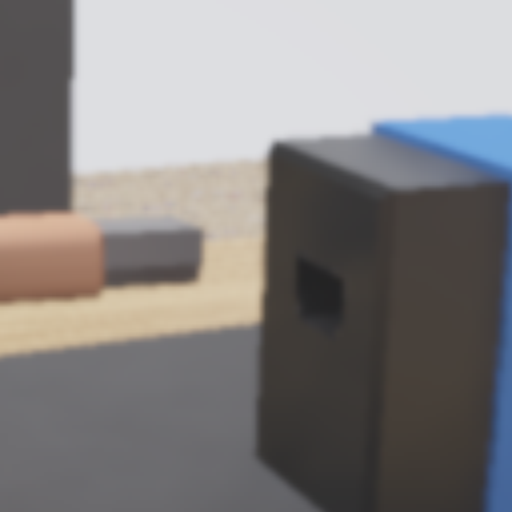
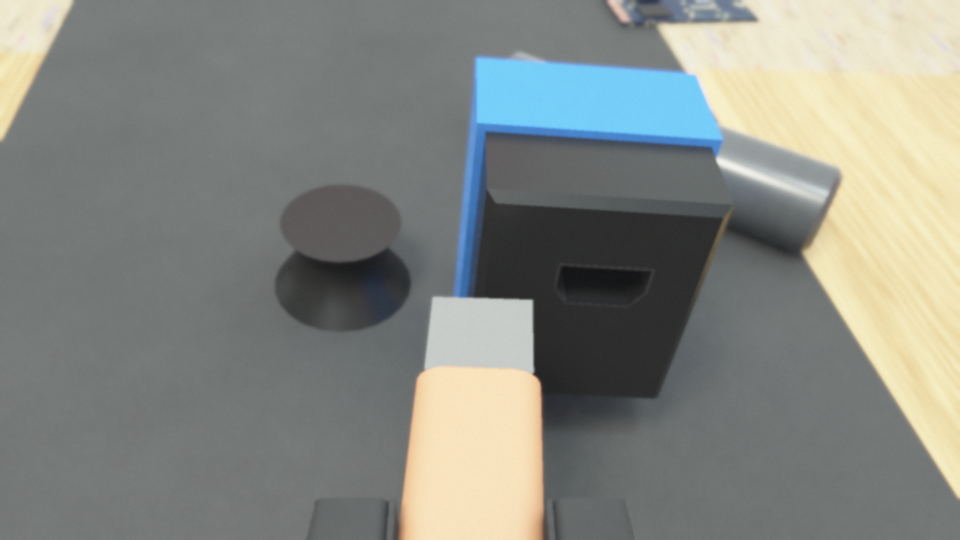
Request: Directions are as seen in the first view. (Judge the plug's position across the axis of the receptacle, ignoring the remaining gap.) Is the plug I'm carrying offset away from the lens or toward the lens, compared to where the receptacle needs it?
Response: It's offset away from the lens.

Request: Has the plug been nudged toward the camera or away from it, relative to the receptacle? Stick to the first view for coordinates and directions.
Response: Away from it

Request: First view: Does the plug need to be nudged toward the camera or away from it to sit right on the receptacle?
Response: Toward it

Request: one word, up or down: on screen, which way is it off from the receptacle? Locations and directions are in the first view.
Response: up

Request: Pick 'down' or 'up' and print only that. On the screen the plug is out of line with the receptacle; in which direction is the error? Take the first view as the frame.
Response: up

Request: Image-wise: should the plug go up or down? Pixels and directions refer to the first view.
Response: Down

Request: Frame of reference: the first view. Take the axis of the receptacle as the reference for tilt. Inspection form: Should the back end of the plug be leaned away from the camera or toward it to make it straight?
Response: The back end should be leaned 3° toward the camera.
